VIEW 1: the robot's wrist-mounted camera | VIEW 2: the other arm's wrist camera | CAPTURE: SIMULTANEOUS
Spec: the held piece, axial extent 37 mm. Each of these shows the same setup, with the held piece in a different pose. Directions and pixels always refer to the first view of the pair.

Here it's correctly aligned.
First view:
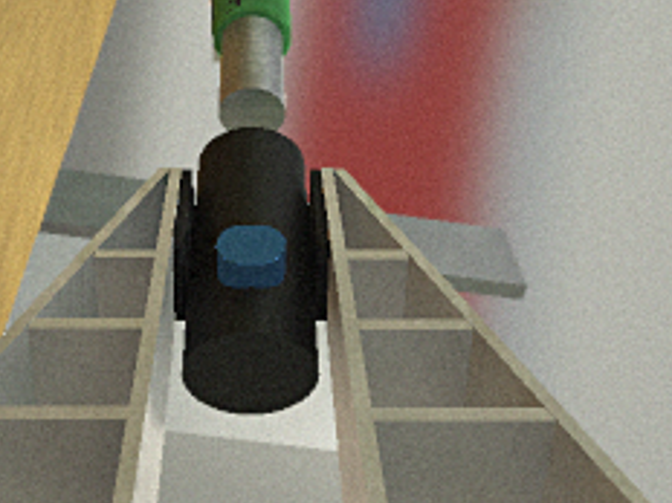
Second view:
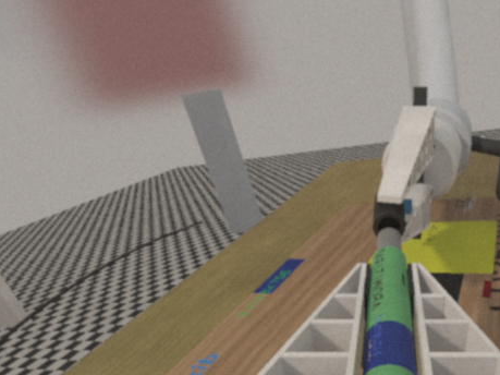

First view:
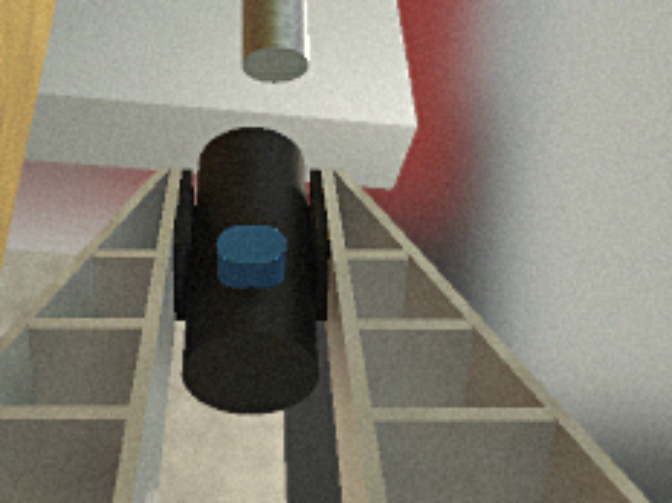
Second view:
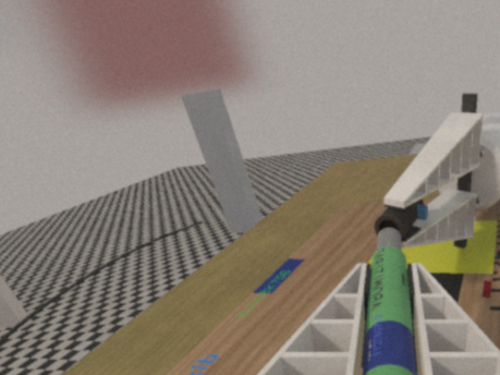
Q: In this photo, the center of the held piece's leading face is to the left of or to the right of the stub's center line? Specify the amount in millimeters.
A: 4 mm left

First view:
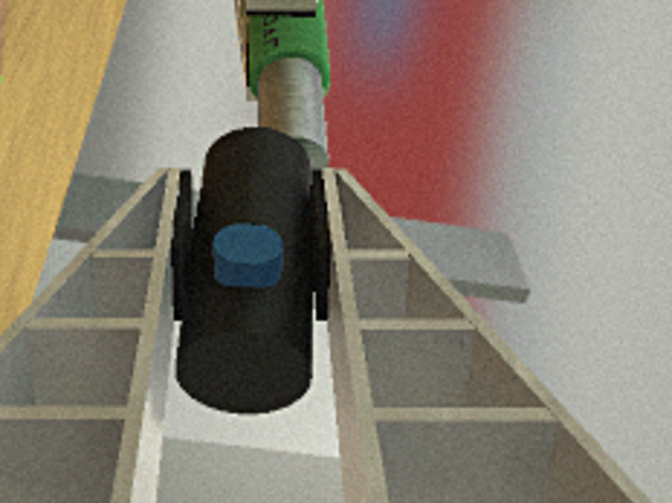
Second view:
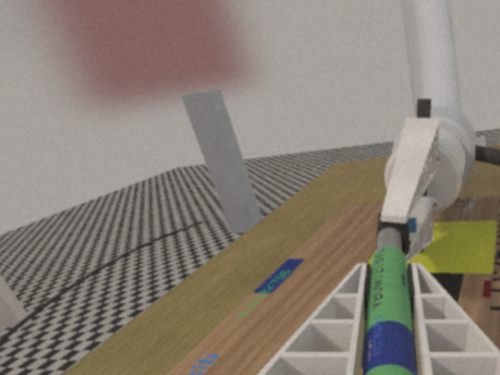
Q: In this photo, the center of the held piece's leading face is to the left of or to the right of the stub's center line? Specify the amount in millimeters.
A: 6 mm left
